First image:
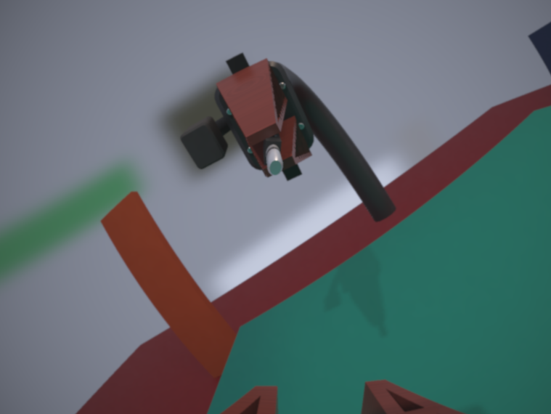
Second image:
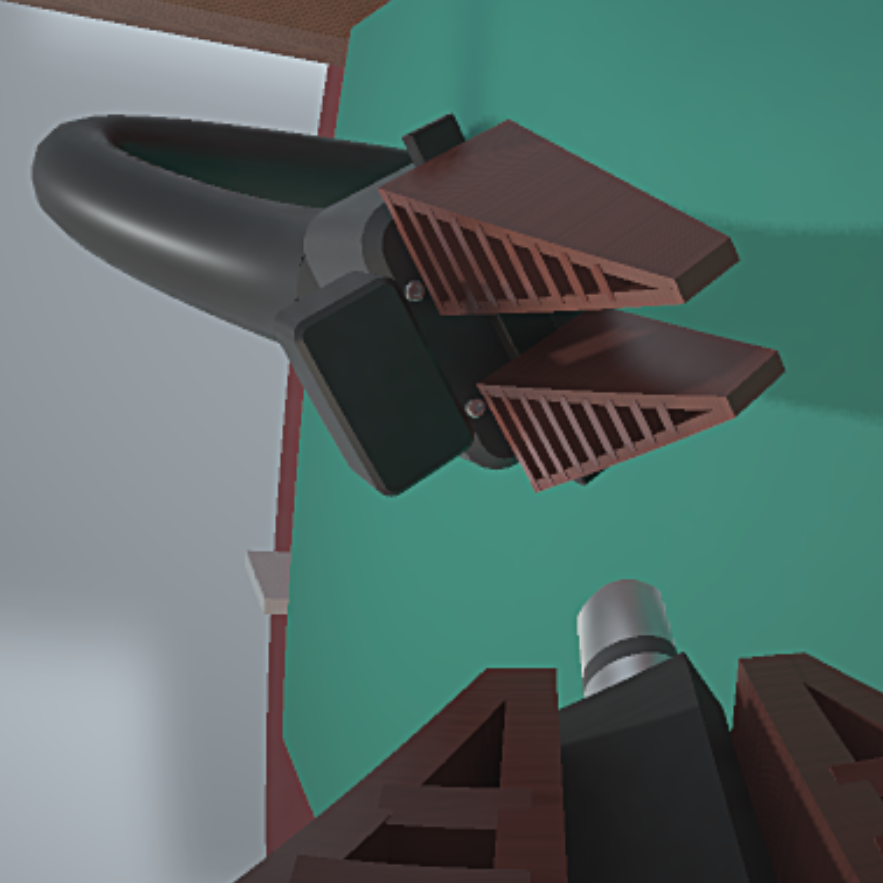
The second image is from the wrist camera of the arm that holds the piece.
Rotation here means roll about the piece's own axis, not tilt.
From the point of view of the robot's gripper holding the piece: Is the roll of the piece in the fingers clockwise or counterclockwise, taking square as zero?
counterclockwise
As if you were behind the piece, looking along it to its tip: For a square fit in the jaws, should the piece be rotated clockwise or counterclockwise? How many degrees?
clockwise, 30°
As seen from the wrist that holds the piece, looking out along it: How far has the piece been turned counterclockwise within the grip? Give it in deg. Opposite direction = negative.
30
